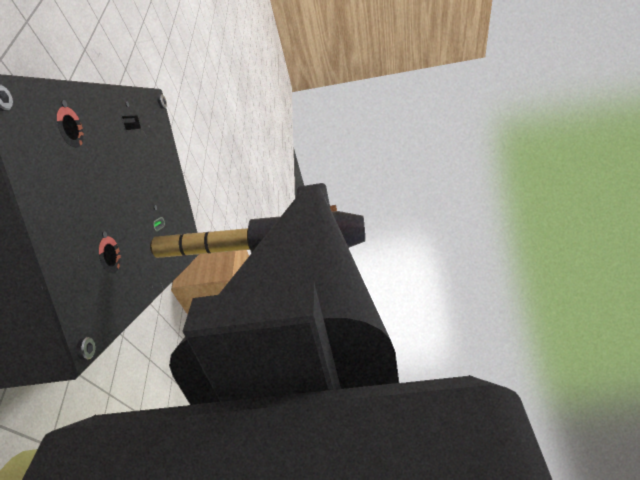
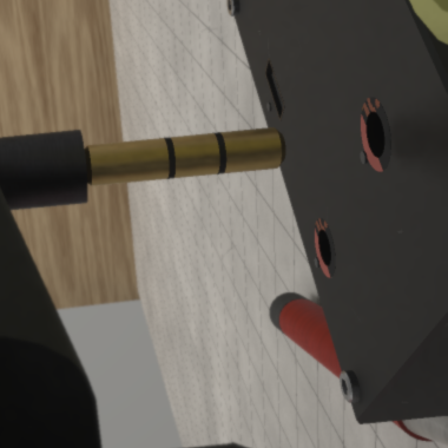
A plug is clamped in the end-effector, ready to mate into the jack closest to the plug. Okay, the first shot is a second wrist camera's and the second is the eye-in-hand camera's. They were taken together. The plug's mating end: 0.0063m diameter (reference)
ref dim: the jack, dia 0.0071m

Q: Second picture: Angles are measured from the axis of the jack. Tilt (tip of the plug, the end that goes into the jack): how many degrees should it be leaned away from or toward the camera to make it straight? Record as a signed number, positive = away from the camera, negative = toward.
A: -3°

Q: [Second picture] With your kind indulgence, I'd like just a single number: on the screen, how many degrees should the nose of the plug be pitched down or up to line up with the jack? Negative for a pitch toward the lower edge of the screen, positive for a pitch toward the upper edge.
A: +2°

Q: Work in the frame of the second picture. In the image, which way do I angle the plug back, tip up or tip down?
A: Tip up

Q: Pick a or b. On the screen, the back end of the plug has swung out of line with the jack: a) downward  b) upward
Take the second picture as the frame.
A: b
